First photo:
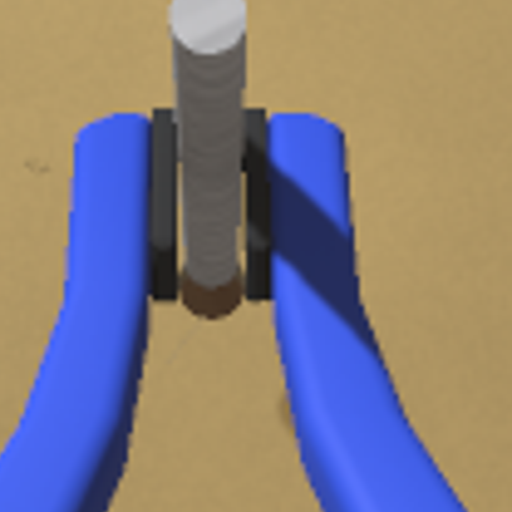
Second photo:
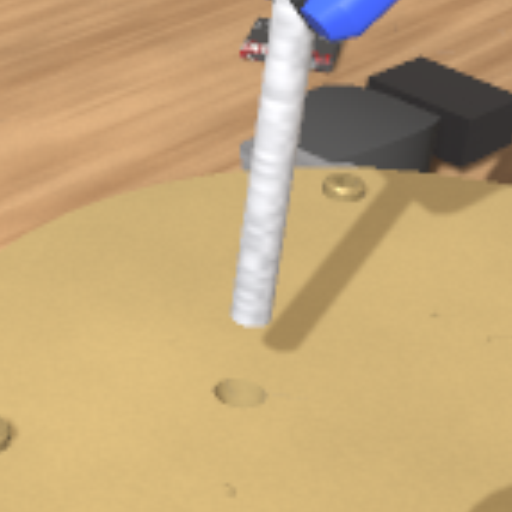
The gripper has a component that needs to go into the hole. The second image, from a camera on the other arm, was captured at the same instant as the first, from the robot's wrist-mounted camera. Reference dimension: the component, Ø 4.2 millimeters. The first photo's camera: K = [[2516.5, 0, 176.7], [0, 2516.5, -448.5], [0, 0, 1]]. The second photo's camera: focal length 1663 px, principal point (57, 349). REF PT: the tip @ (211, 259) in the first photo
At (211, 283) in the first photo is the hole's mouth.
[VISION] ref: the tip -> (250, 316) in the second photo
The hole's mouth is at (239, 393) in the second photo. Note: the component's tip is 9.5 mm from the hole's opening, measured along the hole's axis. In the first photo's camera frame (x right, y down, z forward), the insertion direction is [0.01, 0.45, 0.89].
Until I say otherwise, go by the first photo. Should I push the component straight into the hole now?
Yes. It's lined up and straight, so slide it straight in.
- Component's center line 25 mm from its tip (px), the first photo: (210, 185)
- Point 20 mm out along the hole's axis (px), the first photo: (211, 230)
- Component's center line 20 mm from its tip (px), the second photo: (276, 138)
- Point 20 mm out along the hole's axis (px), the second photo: (264, 226)
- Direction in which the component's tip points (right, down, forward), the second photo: [-0.06, 0.84, 0.54]
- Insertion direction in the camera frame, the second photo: [-0.06, 0.84, 0.54]
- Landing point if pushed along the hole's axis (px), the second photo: (239, 393)
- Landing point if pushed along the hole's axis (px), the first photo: (211, 283)
